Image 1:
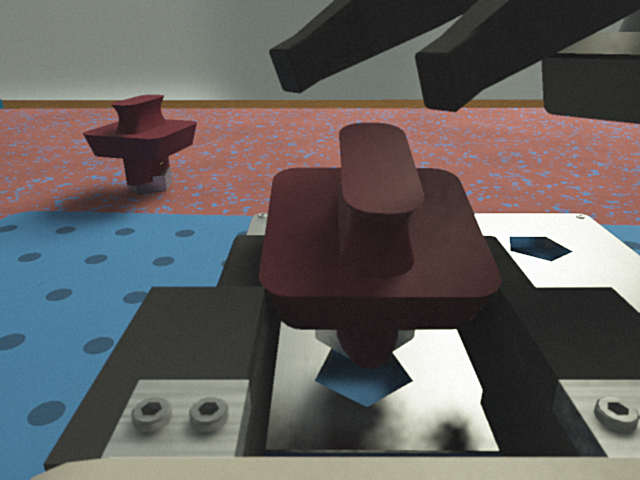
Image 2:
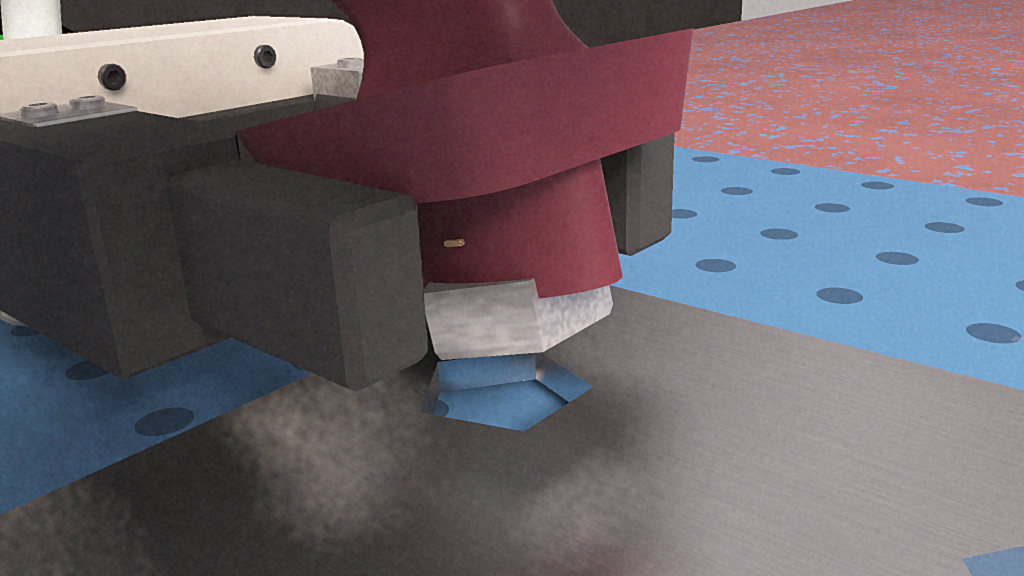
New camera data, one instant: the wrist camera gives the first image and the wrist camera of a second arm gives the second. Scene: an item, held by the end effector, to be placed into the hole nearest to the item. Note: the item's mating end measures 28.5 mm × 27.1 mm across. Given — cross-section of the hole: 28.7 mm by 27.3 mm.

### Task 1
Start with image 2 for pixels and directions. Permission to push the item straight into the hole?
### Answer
No. Swing the item's back end 10° right and 9° closer to the camera, pivoting on its tip. Shift the item 3 mm left and 3 mm farther from the camera. Then slide it straight in.
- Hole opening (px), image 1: (363, 370)
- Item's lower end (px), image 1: (363, 329)
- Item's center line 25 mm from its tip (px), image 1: (368, 264)
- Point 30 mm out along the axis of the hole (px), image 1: (366, 281)
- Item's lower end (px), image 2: (520, 330)
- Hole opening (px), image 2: (502, 386)
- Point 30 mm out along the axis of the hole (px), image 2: (494, 212)
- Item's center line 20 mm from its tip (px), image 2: (493, 206)
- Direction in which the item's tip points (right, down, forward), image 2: [0.21, 0.95, 0.22]
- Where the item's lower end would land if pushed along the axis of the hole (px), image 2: (523, 394)
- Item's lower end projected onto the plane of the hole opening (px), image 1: (362, 360)
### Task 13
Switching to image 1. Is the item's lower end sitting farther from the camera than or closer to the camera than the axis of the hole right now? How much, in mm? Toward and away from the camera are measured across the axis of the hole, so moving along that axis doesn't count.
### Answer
5 mm farther
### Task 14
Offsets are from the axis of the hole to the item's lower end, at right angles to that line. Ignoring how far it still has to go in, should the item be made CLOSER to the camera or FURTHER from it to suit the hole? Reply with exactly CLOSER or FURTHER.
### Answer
CLOSER
